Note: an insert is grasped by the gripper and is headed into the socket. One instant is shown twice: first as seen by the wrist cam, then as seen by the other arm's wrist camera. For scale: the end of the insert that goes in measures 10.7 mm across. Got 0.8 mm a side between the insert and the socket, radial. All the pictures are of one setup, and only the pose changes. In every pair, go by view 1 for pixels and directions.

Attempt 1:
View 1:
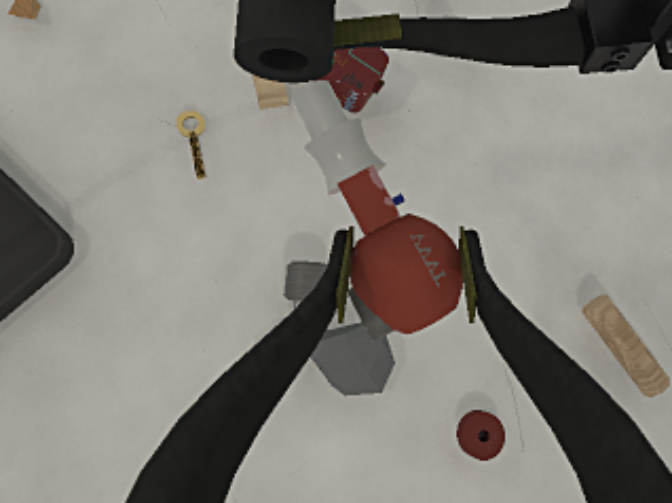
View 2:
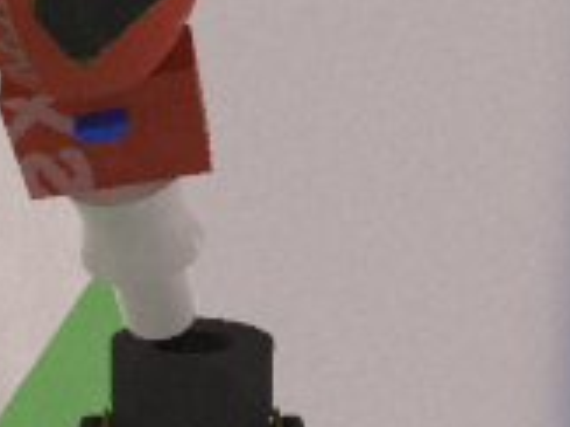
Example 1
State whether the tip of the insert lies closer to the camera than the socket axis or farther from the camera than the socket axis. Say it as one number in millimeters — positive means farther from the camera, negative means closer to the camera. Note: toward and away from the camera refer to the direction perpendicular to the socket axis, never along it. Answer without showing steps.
3.0

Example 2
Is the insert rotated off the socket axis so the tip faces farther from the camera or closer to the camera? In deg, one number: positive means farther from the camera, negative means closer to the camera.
-4
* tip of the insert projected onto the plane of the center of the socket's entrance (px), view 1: (310, 69)

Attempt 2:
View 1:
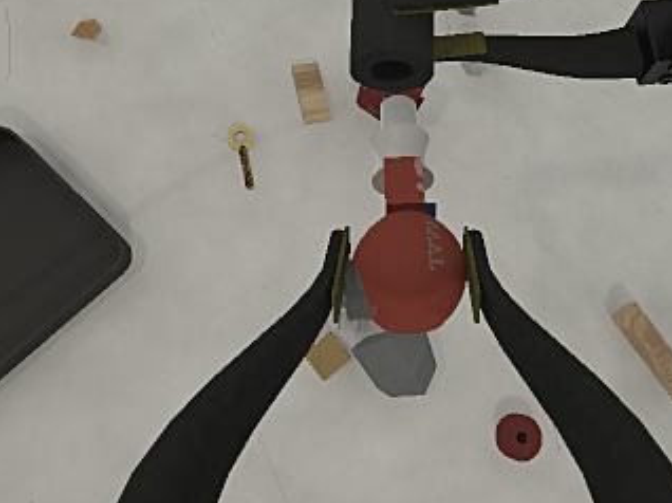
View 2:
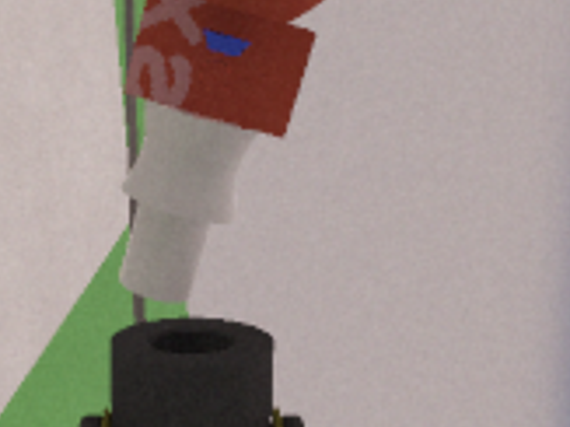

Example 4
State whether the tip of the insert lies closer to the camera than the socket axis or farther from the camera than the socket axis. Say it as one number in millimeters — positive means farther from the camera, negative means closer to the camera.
5.4

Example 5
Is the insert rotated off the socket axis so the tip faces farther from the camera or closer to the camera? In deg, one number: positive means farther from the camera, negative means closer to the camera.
16
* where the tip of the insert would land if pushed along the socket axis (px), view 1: (398, 81)

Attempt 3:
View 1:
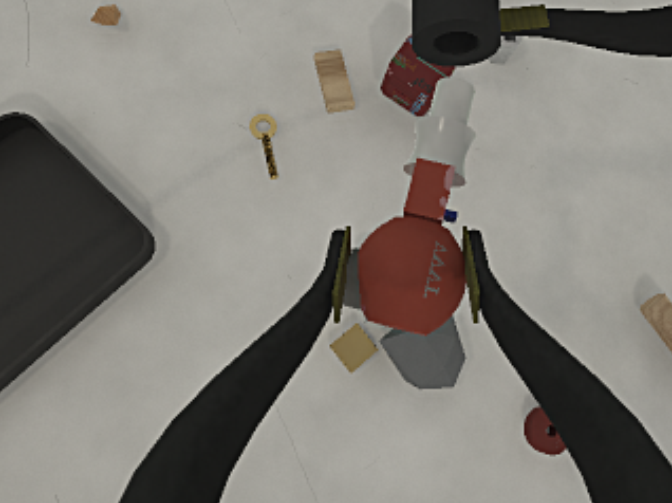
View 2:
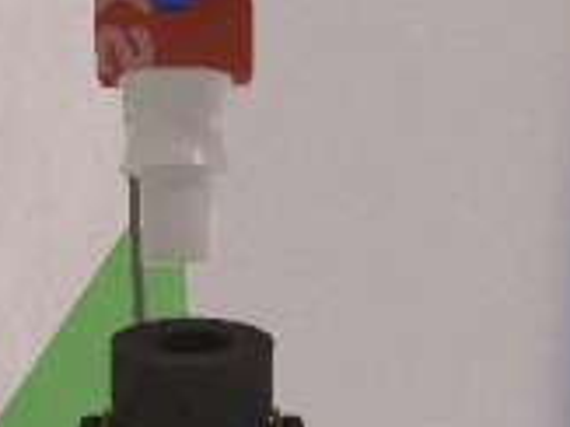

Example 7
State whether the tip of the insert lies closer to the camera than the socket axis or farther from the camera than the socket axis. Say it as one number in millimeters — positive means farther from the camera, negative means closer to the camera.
2.0
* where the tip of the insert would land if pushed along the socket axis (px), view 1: (455, 48)
